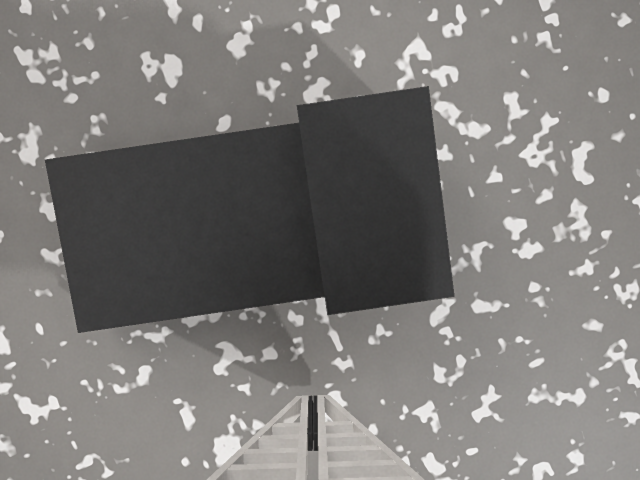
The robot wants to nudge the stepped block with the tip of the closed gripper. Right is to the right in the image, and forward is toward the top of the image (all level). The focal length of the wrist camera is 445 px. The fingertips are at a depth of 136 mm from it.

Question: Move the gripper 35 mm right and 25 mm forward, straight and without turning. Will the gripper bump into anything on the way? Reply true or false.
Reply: false

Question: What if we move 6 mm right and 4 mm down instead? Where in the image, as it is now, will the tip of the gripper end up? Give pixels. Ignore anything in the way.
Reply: (333, 397)
